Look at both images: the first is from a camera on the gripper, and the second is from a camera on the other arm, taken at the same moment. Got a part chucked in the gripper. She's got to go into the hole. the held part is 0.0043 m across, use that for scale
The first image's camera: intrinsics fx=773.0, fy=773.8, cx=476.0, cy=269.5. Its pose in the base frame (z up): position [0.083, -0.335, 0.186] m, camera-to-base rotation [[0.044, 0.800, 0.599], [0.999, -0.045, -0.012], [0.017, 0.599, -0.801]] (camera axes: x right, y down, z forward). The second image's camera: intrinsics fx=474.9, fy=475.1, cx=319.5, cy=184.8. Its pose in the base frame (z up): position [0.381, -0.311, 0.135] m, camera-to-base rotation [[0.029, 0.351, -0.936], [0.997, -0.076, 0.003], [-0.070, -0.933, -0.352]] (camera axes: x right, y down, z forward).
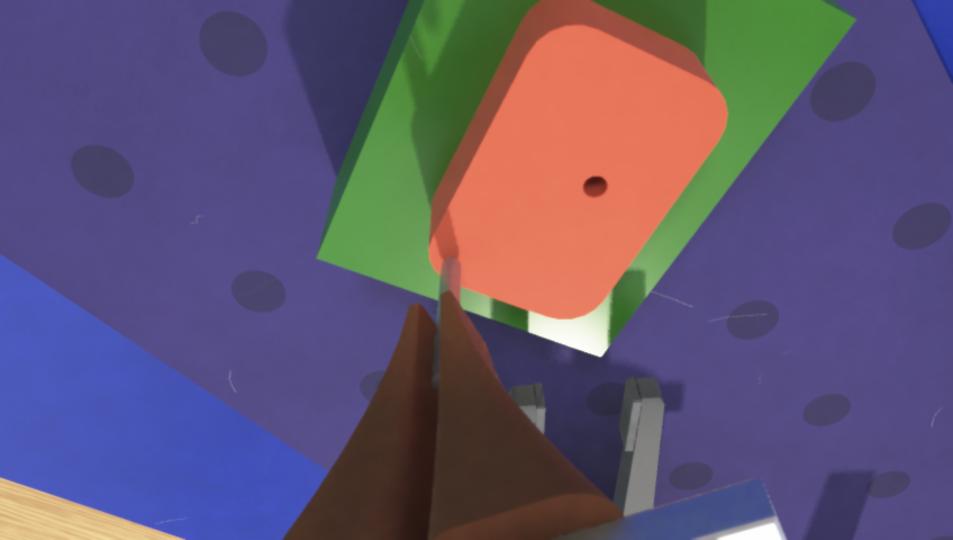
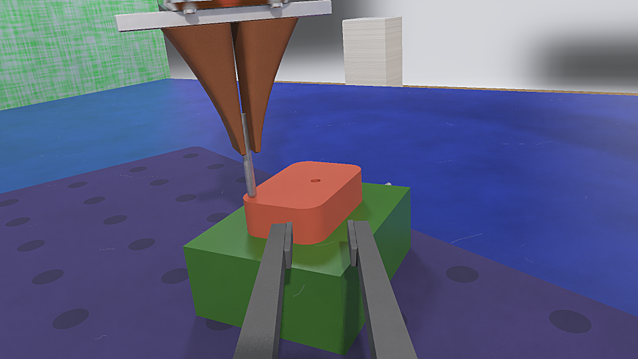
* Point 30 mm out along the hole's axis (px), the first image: (620, 279)
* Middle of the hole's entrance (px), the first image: (595, 186)
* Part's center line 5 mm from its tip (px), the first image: (450, 274)
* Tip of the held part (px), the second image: (252, 197)
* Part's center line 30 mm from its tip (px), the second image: (243, 132)
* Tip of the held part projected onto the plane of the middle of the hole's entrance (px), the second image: (252, 197)
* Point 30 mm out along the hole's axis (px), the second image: (310, 120)
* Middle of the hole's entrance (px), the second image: (315, 180)
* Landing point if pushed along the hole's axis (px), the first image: (451, 261)
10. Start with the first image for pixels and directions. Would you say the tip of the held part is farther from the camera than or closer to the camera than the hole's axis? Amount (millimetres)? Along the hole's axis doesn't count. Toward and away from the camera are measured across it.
Farther, 14 mm
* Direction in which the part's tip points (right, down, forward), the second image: [0.09, 0.96, 0.28]
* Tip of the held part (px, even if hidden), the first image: (451, 261)
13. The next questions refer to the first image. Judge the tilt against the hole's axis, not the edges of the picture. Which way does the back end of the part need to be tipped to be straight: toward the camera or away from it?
The back end needs to be tipped away from the camera.
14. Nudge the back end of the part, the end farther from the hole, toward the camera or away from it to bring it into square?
Away from it
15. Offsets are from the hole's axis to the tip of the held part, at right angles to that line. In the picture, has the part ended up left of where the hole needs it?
Yes
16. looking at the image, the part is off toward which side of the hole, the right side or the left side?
the left side
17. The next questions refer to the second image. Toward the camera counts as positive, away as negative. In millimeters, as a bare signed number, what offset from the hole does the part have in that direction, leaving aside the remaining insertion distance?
14
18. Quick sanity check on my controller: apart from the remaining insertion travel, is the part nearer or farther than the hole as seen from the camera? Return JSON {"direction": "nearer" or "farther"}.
{"direction": "nearer"}
